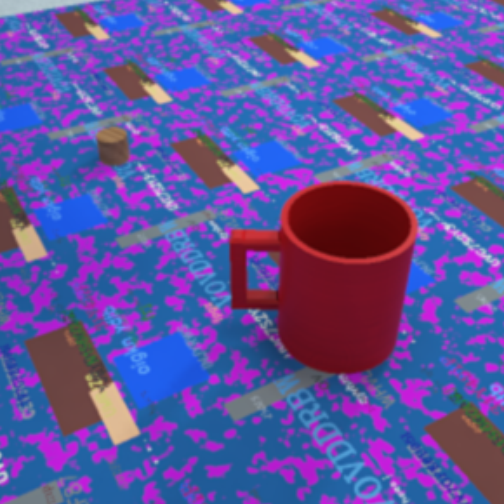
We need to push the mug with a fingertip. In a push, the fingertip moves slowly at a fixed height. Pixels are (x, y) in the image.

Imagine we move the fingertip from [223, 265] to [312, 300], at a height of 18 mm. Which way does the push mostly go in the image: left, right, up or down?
right

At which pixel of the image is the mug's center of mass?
[331, 284]

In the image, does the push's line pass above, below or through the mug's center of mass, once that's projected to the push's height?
Through it

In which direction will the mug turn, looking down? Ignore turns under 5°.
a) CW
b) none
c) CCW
b
